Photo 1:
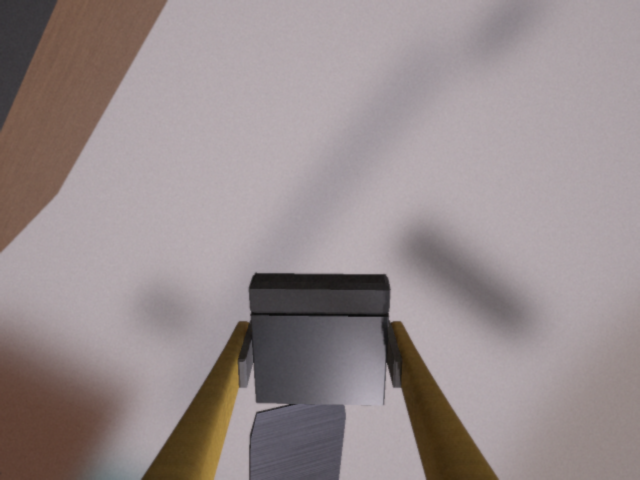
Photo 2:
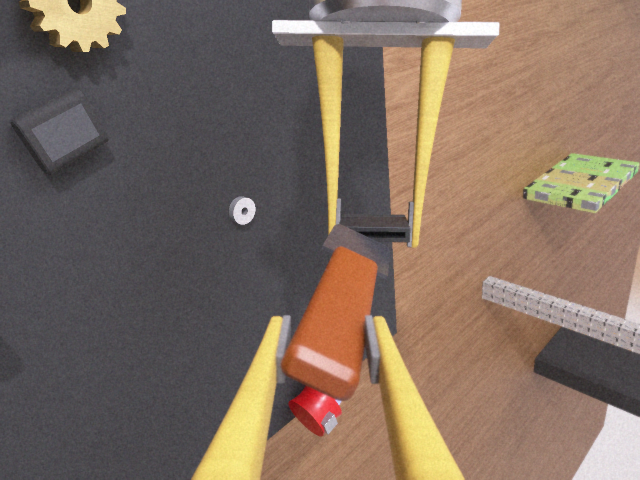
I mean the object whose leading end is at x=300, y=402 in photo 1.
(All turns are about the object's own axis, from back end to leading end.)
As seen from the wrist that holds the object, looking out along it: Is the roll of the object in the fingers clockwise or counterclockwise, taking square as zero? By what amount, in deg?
Clockwise, 24°

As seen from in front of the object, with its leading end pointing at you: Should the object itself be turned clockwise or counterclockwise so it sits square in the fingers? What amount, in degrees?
Clockwise, 24°

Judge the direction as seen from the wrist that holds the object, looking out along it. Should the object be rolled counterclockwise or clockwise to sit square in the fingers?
Counterclockwise

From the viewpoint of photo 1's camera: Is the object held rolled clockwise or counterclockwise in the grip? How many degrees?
Counterclockwise, 24°
